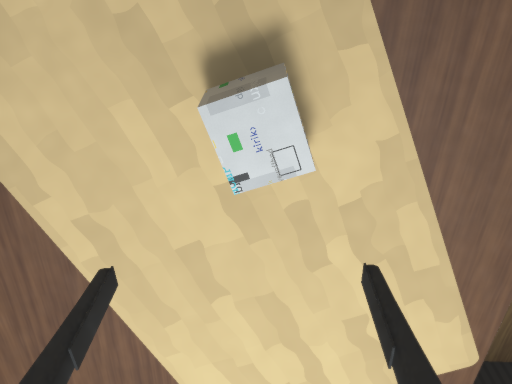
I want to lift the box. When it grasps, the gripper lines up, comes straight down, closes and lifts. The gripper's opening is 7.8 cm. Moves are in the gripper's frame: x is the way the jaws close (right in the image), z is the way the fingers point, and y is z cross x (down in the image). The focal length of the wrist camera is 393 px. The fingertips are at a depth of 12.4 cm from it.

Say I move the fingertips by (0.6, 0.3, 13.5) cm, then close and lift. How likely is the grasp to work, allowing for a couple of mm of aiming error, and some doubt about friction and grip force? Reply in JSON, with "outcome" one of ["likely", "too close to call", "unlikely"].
{"outcome": "likely"}
